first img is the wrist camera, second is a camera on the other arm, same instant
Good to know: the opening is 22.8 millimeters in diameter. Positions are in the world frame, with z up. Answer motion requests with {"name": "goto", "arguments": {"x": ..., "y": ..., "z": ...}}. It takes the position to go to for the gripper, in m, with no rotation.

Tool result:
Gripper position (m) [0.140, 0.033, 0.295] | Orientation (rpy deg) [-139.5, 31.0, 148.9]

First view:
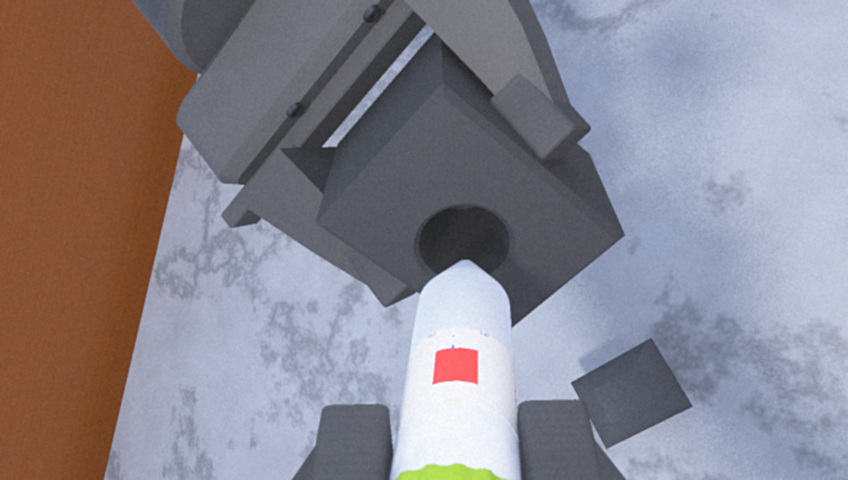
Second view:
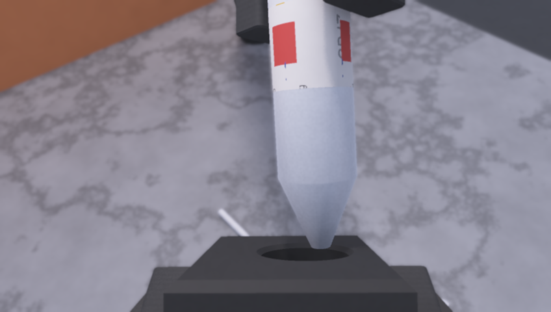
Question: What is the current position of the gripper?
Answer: [0.140, 0.033, 0.295]
